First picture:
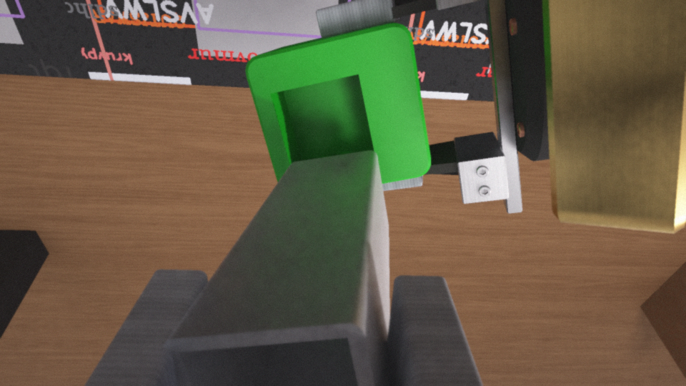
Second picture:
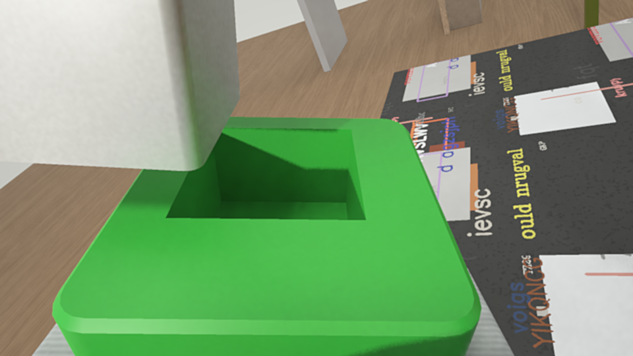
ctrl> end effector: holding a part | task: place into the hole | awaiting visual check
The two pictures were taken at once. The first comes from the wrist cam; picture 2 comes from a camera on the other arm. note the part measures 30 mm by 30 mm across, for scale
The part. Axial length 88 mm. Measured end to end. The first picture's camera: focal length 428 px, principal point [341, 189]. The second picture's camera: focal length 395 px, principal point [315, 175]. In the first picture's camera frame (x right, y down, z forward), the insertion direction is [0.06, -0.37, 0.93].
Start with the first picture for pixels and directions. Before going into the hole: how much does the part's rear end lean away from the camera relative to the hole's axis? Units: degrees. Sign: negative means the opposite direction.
-1
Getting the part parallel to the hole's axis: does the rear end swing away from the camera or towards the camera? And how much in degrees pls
1° away
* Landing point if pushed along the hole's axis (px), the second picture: [148, 167]
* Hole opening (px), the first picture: [324, 128]
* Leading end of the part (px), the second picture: [136, 121]
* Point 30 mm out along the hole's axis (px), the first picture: [313, 153]
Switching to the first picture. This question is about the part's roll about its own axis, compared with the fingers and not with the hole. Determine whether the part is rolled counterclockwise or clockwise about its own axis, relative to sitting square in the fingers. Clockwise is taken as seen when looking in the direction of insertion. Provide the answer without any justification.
Counterclockwise
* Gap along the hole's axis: 9.2 mm
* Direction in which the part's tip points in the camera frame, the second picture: [-0.04, 0.85, 0.53]
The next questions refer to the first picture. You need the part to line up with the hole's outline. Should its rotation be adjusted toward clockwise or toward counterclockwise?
It should be adjusted toward counterclockwise.
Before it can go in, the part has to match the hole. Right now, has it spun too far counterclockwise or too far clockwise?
clockwise
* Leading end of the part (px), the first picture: [339, 197]
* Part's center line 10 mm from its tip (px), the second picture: [123, 61]
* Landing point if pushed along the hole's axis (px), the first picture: [341, 187]
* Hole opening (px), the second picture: [274, 165]
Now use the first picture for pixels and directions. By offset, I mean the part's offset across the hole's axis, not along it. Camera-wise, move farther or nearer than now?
Nearer
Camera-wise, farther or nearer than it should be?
Farther
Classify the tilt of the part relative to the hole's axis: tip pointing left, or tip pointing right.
Right
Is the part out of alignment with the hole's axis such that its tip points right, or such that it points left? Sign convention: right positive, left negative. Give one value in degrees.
2
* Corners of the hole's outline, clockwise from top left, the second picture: [210, 127], [351, 129], [366, 220], [165, 218]
